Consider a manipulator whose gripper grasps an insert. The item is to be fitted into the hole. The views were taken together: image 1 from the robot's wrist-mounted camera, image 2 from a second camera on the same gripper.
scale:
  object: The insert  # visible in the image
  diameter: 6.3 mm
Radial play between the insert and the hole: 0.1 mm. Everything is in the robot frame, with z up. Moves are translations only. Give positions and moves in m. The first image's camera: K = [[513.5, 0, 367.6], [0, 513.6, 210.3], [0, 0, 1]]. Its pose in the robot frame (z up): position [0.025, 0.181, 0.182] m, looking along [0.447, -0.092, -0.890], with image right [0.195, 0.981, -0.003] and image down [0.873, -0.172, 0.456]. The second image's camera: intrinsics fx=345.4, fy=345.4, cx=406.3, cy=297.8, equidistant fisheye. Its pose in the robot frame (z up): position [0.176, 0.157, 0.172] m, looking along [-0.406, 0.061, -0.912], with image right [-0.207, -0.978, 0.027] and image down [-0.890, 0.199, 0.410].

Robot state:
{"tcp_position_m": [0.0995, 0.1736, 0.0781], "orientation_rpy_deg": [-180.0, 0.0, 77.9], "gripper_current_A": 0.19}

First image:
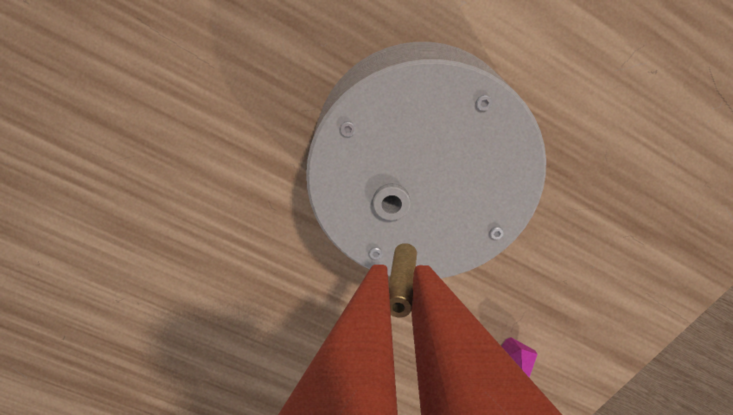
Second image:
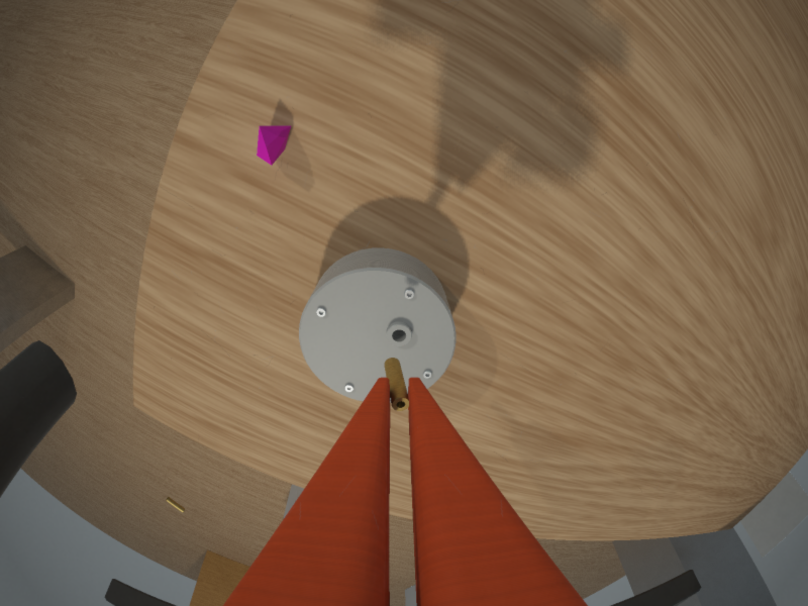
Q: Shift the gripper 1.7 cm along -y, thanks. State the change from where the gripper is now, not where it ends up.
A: [0.0000, -0.0170, 0.0000]
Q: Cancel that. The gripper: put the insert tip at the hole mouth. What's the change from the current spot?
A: [-0.0027, -0.0024, -0.0256]
